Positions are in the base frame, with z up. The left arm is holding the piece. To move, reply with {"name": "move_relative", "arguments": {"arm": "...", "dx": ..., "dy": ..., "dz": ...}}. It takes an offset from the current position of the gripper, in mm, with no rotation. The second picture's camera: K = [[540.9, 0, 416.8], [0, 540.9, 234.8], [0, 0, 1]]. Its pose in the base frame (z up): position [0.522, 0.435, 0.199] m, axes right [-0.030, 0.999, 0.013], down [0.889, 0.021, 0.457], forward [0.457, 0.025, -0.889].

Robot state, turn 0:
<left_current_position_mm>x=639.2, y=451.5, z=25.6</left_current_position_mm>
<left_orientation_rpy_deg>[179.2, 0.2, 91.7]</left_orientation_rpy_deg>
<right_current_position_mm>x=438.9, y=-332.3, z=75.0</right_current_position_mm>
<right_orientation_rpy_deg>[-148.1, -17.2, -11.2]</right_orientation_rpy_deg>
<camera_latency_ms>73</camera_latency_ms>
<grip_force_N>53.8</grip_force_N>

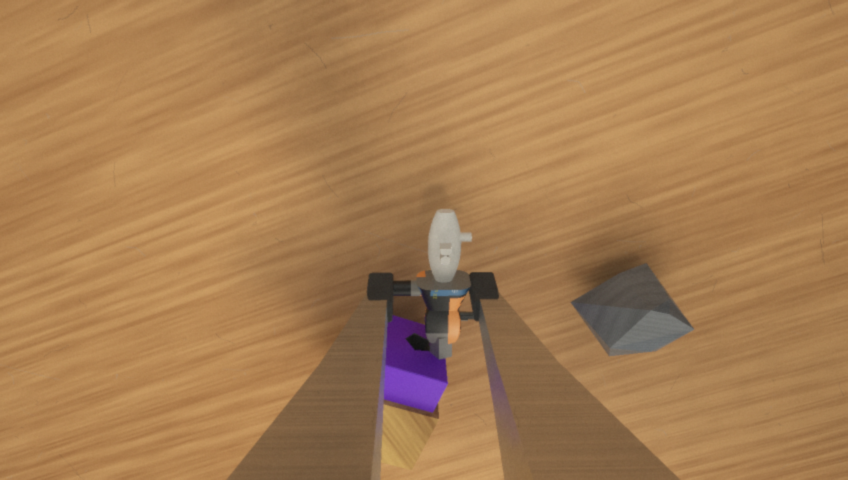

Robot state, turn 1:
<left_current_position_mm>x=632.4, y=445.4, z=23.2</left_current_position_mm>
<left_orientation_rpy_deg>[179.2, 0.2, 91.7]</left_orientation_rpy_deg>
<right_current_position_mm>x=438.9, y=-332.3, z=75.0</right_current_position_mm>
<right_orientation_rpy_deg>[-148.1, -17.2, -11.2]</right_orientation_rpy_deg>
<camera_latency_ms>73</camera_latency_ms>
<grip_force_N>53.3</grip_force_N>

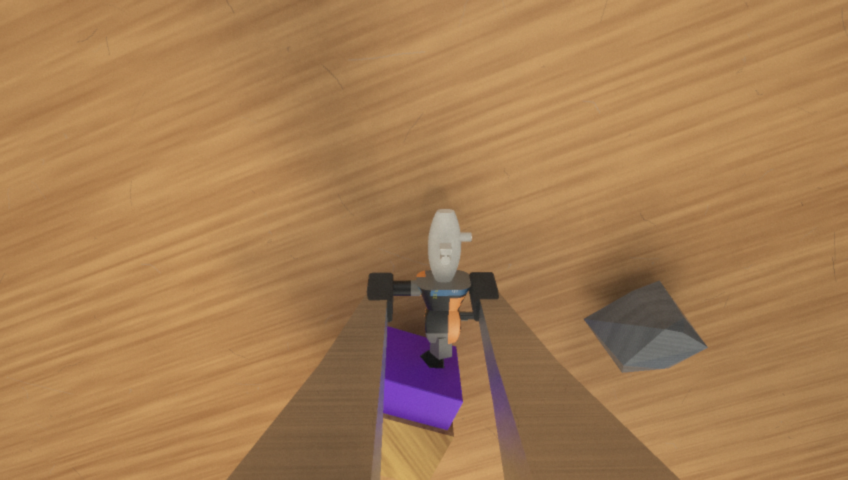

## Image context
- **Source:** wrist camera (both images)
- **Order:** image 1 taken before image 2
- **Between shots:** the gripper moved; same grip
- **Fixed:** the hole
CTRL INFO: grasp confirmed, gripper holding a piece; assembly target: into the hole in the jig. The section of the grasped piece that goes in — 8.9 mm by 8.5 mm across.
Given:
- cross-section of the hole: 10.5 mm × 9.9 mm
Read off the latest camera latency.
73 ms
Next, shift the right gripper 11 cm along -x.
{"name": "move_relative", "arguments": {"arm": "right", "dx": -110.0, "dy": 0.0, "dz": 0.0}}
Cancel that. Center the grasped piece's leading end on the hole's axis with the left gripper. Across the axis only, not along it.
{"name": "move_relative", "arguments": {"arm": "left", "dx": -0.4, "dy": -1.2, "dz": -2.0}}
